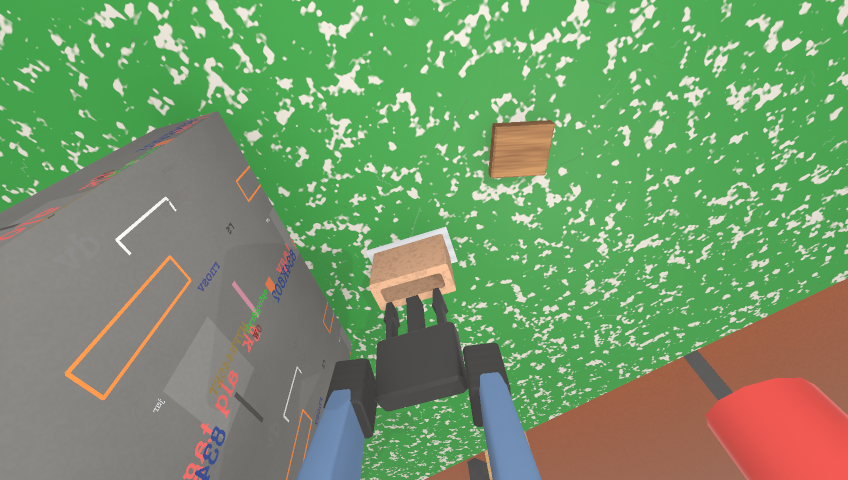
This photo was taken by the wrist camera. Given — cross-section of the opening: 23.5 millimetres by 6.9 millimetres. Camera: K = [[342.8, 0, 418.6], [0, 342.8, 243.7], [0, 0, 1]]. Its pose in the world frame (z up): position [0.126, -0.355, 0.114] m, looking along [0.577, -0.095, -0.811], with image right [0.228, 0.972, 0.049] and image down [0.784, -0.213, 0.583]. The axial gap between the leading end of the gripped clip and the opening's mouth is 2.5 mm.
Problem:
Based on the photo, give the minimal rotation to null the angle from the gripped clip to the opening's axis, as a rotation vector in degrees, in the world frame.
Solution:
[1, -6, 0]

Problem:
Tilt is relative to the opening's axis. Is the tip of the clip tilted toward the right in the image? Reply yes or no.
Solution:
no

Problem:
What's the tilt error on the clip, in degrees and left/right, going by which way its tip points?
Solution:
2.1° left

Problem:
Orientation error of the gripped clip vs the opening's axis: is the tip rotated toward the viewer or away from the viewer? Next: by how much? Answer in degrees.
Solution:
5.9 degrees toward

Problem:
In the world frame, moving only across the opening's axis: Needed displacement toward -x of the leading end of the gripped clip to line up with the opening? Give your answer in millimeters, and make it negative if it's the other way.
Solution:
3.8

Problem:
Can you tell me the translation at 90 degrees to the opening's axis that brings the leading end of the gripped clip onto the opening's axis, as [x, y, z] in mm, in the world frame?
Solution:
[-3.8, 0.2, -0.3]

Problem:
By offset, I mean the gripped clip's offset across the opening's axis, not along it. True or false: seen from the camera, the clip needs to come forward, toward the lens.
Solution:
True

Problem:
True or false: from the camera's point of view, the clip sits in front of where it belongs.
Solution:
False

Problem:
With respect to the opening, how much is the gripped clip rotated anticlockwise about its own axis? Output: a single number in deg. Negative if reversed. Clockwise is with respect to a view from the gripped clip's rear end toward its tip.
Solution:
2.2

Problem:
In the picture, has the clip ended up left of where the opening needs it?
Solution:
No

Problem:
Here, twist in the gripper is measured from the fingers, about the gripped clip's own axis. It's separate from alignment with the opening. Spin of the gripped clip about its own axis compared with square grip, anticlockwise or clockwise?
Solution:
Anticlockwise
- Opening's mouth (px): (412, 288)
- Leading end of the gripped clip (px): (414, 300)
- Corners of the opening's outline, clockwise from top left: (379, 289), (440, 272), (446, 286), (386, 303)
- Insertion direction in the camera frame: [-0.03, -0.53, 0.85]
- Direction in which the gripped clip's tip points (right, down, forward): [-0.06, -0.61, 0.79]
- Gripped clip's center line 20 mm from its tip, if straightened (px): (415, 342)
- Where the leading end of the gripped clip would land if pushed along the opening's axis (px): (414, 296)
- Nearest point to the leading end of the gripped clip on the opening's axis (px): (412, 292)
